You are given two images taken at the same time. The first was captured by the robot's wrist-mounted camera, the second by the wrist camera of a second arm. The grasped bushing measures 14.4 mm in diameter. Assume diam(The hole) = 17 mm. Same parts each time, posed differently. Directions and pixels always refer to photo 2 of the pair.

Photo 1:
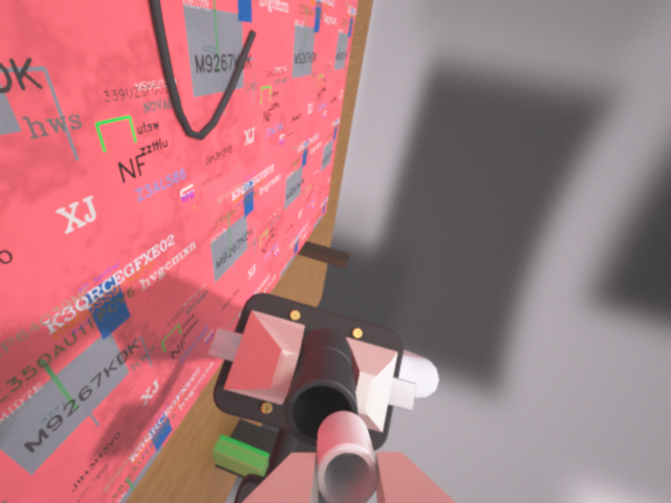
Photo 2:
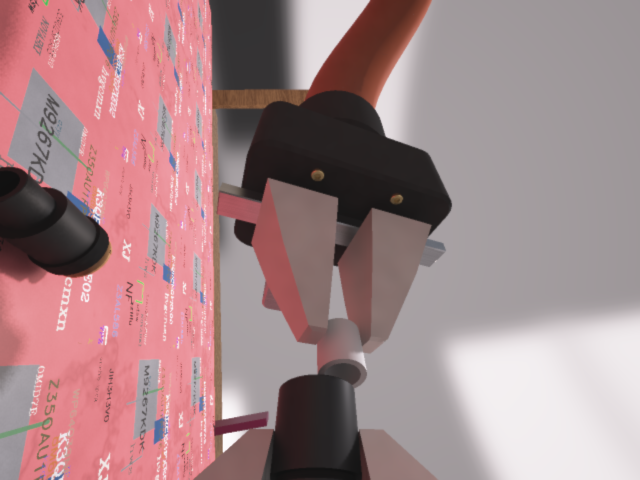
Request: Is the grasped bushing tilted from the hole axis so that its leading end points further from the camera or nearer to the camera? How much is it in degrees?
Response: Nearer, 12 degrees

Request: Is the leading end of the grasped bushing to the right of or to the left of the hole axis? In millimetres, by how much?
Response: Right, 7 mm

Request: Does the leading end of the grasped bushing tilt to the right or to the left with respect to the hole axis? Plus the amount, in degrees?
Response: Right, 2 degrees

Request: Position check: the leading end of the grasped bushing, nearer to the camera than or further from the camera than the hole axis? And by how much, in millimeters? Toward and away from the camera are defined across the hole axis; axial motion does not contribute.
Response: Nearer, 2 mm
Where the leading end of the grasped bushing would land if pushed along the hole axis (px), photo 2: [342, 387]

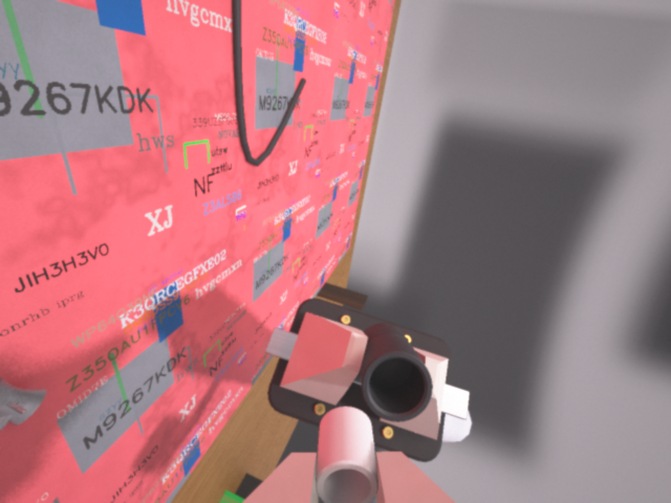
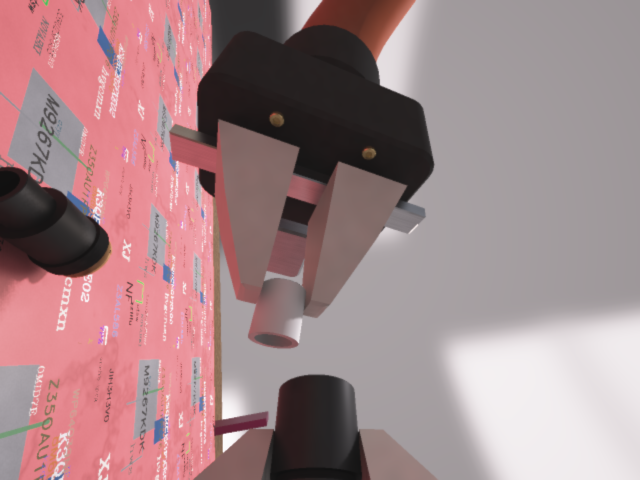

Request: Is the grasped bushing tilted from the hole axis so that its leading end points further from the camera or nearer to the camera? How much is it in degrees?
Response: Further, 14 degrees

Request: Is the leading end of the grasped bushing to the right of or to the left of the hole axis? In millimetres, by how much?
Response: Left, 13 mm

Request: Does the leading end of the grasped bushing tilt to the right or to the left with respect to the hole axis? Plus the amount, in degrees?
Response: Left, 5 degrees

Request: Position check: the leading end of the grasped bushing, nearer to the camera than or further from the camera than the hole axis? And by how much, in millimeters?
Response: Nearer, 11 mm
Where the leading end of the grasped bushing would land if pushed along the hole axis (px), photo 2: [269, 370]

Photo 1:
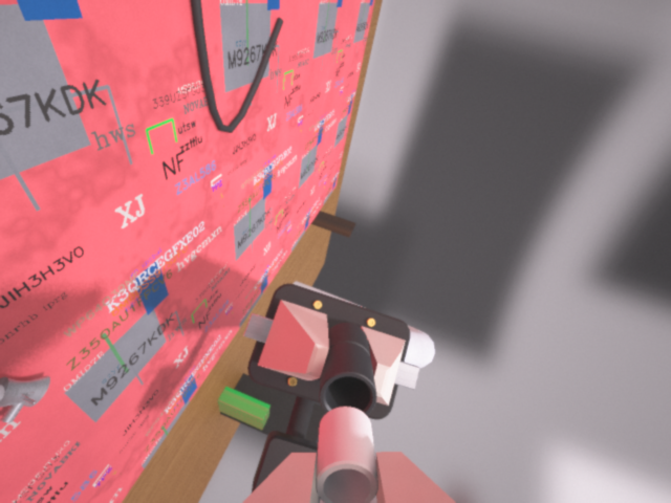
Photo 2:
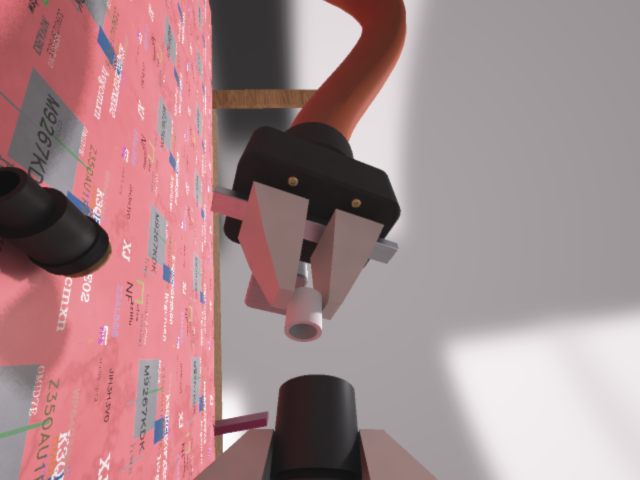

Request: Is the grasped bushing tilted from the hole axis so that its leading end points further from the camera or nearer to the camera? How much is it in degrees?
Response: 0 degrees

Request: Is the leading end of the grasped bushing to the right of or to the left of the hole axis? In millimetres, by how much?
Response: Left, 5 mm

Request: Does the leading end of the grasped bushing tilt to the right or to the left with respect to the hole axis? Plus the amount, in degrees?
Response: 0 degrees

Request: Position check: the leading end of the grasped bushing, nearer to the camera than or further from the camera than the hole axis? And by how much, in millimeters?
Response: Further, 11 mm
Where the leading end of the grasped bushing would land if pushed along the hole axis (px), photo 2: [299, 405]

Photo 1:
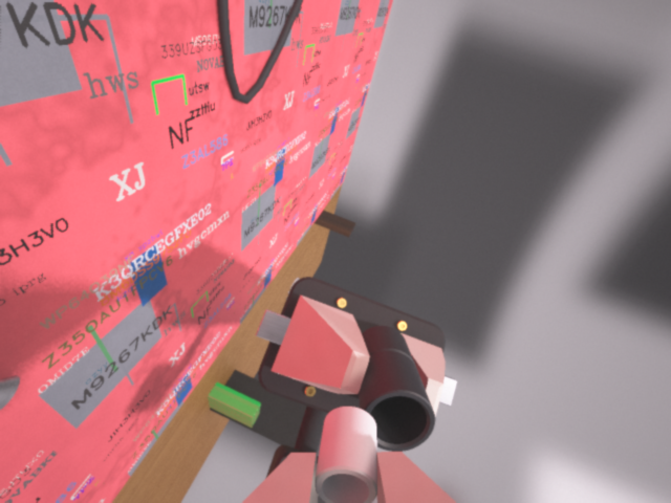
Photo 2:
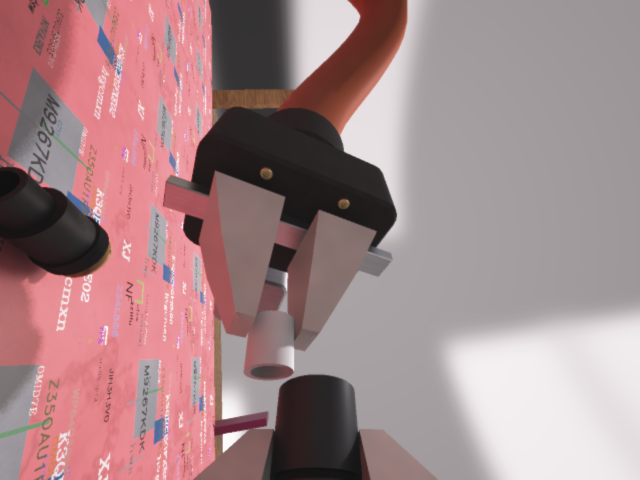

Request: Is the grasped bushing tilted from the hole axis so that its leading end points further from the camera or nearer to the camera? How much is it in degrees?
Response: Further, 7 degrees

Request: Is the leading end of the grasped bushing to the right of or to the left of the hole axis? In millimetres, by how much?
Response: Left, 14 mm

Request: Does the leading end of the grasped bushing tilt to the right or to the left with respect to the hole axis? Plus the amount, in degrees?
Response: Right, 4 degrees

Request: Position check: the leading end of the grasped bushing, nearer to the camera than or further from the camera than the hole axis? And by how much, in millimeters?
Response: Nearer, 2 mm
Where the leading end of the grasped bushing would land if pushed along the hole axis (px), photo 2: [267, 385]

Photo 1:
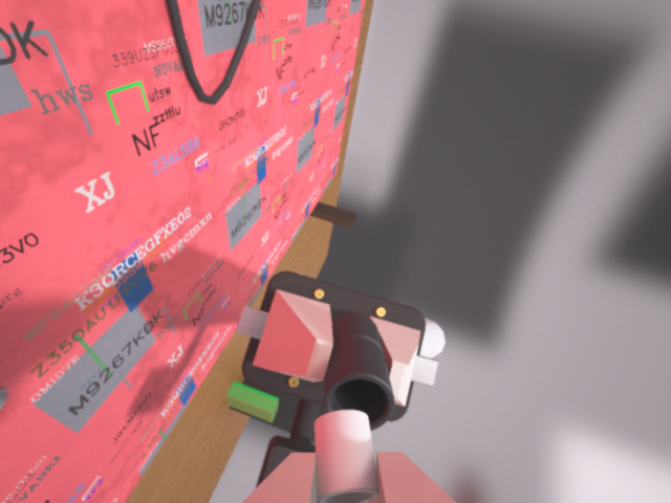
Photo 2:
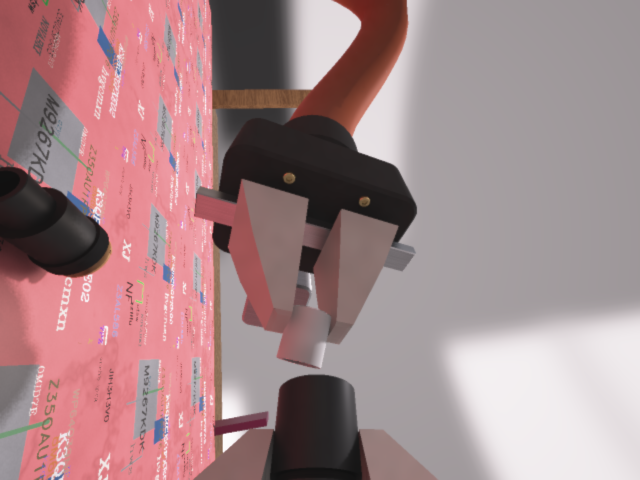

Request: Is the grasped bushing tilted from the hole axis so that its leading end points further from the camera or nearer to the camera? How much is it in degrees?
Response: Further, 22 degrees

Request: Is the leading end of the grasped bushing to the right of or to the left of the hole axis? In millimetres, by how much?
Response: Left, 6 mm

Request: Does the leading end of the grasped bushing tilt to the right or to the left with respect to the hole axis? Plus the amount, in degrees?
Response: Left, 12 degrees

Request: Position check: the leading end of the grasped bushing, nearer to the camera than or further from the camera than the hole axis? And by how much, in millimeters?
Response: Further, 1 mm
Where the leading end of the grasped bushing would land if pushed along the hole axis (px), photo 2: [296, 392]
